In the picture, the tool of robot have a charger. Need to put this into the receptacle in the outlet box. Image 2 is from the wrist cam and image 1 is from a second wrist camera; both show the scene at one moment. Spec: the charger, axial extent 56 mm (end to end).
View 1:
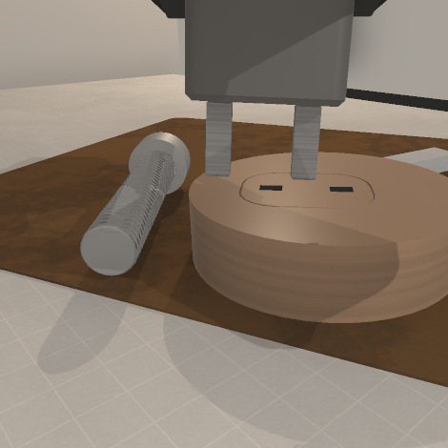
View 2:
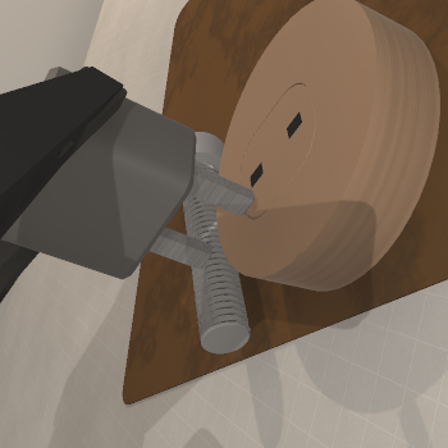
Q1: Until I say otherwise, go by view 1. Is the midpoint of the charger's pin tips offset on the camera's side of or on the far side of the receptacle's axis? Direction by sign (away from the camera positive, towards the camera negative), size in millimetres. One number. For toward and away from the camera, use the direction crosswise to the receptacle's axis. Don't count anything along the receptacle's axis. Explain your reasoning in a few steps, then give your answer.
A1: View 1: tip at (260, 177), receptacle at (306, 188)
View 2: tip at (227, 231), receptacle at (274, 151)
Let g be the gap along the axis, d the offset away from view 1's camera, and s the offset to the right in view 1
s ≈ -13.0 mm
In view 1 it looks 2.6 mm out along the axis: 0.95 g + 0.32 d + 0.01 s = 2.6
In view 2 it looks 24.8 mm across the axis (down is positive): -0.58 d - 0.81 s = 24.8
Solving: g = 11.2 mm, d = -24.6 mm
Final answer: -24.6

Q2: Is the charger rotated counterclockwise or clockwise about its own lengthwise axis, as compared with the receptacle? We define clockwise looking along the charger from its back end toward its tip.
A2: counterclockwise

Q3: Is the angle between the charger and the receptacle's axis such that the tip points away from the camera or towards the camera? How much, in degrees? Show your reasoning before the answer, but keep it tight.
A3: If it were straight, the charger would be seen about 72° from end-on
It's seen about 80° from end-on
Its back end leans 80 - 72 = 8° away from the camera, so its tip points towards the camera
Final answer: towards, 8 degrees

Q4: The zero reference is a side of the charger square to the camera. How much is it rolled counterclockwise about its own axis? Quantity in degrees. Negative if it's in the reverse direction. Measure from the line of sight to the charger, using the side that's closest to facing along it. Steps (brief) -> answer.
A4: Across its tip, its midline runs from (205, 174) to (314, 179)
Square to the camera, that would run from (206, 174) to (315, 179)
So it's rolled about 1° counterclockwise
Final answer: 1

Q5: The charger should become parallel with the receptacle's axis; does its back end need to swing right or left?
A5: left
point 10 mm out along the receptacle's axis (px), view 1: (307, 157)
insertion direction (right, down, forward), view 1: [0.01, 0.92, 0.40]
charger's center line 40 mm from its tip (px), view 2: (80, 172)
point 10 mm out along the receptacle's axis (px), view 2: (244, 140)
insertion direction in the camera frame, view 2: [0.79, 0.27, 0.56]
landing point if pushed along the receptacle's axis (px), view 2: (264, 240)
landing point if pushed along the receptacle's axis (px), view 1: (260, 217)

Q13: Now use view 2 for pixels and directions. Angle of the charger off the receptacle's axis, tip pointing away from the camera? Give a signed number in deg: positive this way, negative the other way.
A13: -5

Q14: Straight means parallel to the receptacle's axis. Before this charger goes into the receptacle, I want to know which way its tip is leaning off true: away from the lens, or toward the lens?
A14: Toward the lens

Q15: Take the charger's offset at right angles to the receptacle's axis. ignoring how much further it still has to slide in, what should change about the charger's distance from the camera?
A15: make it farther

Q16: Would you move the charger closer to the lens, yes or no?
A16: No
